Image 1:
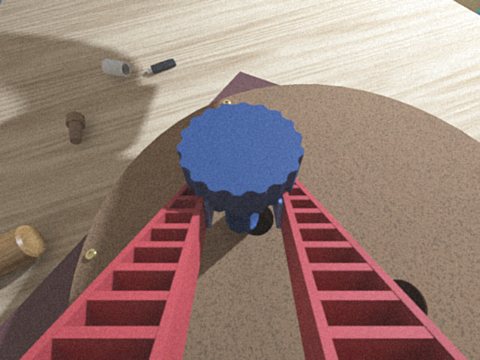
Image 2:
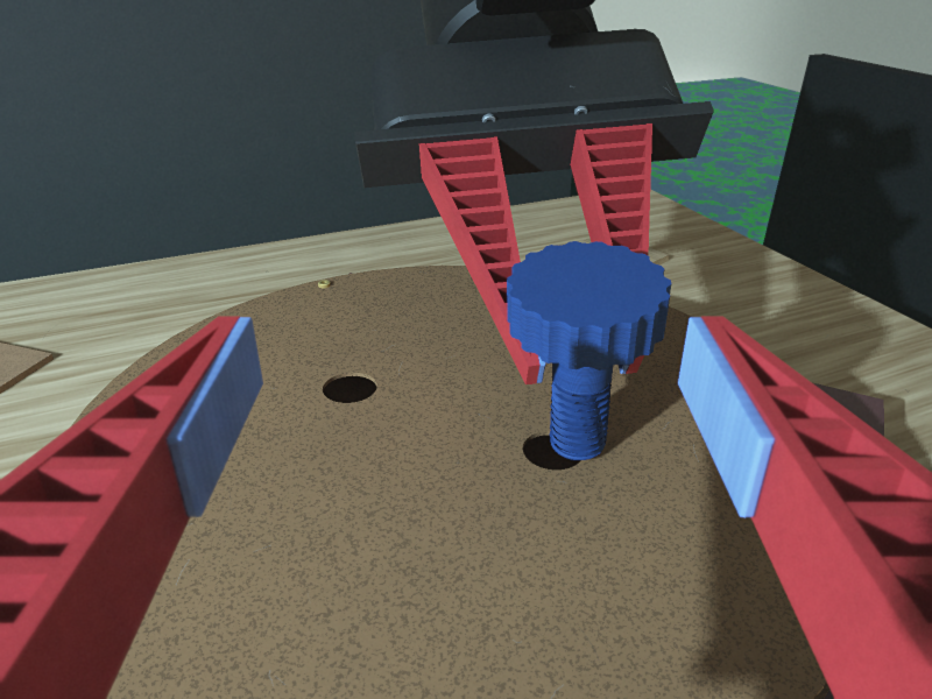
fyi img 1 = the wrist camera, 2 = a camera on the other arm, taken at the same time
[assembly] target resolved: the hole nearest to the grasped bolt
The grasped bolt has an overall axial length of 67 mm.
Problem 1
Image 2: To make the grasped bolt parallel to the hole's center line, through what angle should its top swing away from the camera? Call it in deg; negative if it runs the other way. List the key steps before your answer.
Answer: If it were straight, the grasped bolt would be seen about 52° from end-on
It's seen about 45° from end-on
Its top leans 52 - 45 = 7° nearer to the camera, so its lower end points further from the camera
Final answer: 7
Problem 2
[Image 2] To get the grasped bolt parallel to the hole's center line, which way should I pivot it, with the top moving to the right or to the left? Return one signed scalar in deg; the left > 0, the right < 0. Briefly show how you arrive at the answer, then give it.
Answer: Lower end at (577, 441)
50 mm back along its center line: (585, 326)
If it were straight, that would be at (592, 317)
The difference has a component of 6.3 px to the left
At about 3.24 px/mm, that's 6.3 / 3.24 = 1.9 mm
Its top leans asin(1.9 / 50) = 2° that way, so its lower end points to the right
Final answer: -2
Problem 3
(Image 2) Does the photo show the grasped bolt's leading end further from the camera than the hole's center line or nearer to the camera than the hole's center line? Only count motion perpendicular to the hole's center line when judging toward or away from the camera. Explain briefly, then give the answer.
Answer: Image 2: lower end at (577, 441), hole at (553, 449)
Image 1: lower end at (241, 218), hole at (256, 218)
Let g be the gap along the axis, d the offset away from image 2's camera, and s the offset to the right in image 2
s ≈ 8.2 mm
In image 2 it looks 3.8 mm out along the axis: 0.78 g + 0.63 d - 0.01 s = 3.8
In image 1 it looks 0.4 mm out along the axis: 0.34 g - 0.89 d + 0.3 s = 0.4
Solving: g = 2.4 mm, d = 3.2 mm
Final answer: further
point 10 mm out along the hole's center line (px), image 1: (255, 212)
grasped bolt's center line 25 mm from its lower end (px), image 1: (241, 197)
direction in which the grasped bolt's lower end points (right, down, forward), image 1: [0.00, 0.59, 0.81]
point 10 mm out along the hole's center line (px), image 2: (555, 427)
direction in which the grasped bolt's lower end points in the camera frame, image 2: [0.05, 0.79, 0.61]
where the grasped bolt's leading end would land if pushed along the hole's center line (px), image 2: (576, 446)
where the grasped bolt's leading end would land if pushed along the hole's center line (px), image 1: (242, 220)
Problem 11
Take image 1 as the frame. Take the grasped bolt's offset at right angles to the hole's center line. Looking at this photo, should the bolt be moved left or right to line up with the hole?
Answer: It should be moved right.
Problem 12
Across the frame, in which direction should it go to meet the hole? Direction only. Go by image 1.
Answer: right
